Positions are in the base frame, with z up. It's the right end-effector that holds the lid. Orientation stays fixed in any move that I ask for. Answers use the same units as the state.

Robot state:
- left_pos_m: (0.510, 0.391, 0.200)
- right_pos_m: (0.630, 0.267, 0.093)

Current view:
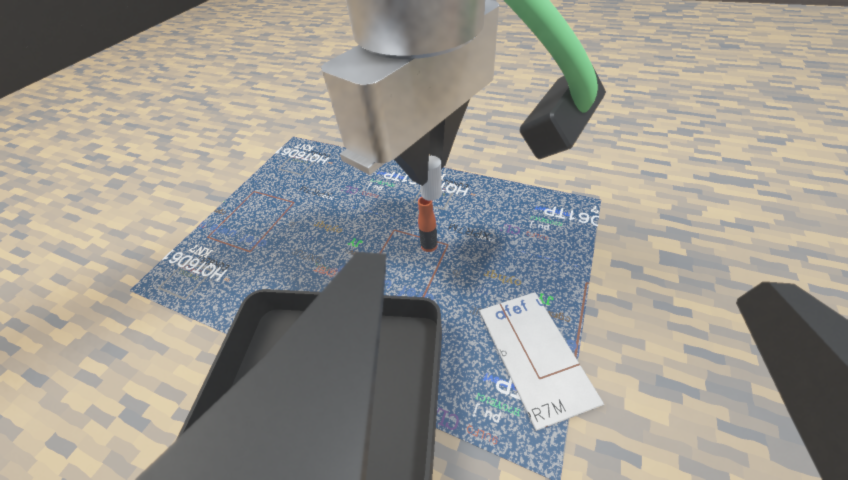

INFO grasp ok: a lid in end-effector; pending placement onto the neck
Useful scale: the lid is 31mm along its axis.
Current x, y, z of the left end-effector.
(0.510, 0.391, 0.200)
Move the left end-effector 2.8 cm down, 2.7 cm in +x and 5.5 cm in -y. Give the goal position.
(0.537, 0.336, 0.172)
